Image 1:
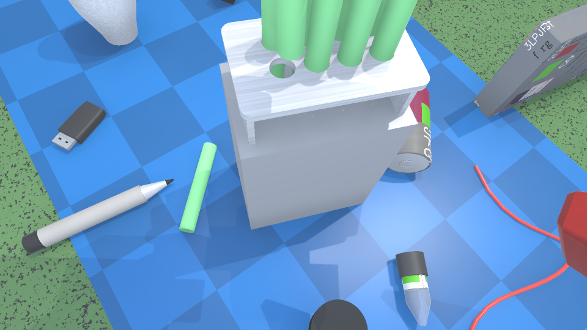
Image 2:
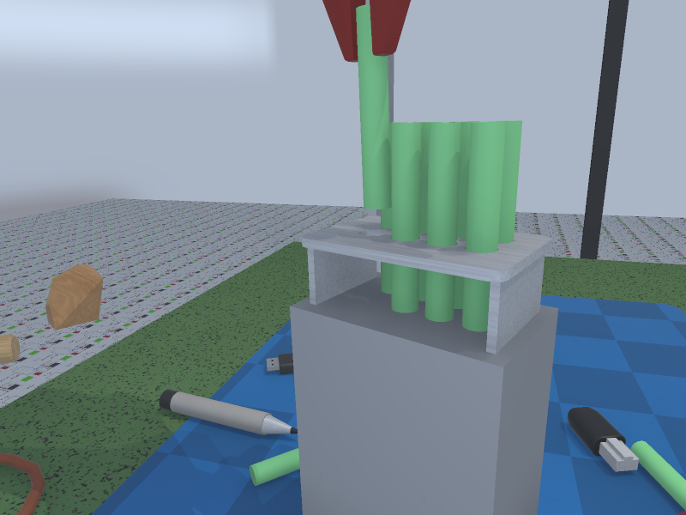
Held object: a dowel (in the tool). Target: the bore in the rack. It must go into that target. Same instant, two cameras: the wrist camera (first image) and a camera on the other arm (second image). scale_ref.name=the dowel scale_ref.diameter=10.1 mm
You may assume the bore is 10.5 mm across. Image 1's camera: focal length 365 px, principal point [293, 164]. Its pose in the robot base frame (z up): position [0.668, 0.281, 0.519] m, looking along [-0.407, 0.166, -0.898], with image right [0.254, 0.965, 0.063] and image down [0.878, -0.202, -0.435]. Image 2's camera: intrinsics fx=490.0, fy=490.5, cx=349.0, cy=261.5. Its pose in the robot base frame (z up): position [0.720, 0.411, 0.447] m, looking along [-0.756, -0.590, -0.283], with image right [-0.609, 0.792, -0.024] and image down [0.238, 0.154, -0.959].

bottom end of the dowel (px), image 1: [290, 50]
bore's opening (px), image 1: [282, 68]
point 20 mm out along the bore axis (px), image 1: [284, 29]
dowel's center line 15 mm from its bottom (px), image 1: [291, 17]
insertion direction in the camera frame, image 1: [-0.06, 0.43, 0.90]
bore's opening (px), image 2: [372, 232]
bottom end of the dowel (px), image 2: [377, 207]
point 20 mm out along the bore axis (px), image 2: [372, 178]
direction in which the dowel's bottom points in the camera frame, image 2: [0.05, 0.97, 0.25]
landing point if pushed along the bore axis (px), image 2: [377, 234]
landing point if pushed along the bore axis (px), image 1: [289, 68]
